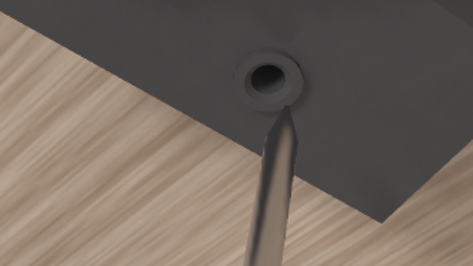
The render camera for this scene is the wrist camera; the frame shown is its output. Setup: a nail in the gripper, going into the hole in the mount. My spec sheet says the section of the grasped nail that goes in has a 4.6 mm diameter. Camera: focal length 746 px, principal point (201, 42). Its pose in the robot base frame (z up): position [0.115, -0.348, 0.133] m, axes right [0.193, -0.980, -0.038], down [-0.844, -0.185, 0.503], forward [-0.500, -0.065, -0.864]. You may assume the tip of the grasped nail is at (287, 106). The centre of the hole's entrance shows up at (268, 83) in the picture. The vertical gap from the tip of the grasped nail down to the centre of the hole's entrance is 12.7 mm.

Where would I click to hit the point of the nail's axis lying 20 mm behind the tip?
(269, 218)
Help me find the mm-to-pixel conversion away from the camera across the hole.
5.1
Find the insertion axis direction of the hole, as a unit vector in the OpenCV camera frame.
[0.04, -0.50, 0.86]
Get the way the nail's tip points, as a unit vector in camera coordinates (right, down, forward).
[0.20, -0.64, 0.74]
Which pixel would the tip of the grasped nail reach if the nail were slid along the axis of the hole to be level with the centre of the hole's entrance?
(282, 61)
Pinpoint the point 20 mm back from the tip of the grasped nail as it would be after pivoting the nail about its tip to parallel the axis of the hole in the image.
(297, 200)
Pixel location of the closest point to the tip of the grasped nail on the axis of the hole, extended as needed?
(271, 130)
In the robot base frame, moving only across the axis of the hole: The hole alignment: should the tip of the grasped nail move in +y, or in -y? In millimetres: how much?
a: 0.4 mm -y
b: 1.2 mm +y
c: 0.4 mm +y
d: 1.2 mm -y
b
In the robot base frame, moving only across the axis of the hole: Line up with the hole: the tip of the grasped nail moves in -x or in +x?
-x
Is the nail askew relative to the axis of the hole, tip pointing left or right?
right
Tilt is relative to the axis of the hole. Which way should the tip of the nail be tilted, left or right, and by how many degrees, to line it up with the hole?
Left, 10 degrees
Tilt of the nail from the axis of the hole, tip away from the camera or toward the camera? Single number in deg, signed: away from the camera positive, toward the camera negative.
-9
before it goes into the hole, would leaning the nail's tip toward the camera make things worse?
yes
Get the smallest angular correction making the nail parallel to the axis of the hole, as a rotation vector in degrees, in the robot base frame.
[7, 12, 0]
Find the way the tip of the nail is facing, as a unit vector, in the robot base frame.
[0.20, -0.12, -0.97]
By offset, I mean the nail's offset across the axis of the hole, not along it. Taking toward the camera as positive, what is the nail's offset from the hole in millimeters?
4.0 mm
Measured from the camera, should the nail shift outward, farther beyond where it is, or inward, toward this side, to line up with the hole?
Outward
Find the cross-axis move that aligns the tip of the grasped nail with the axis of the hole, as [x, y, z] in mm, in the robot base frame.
[-4.6, 1.2, 0.0]
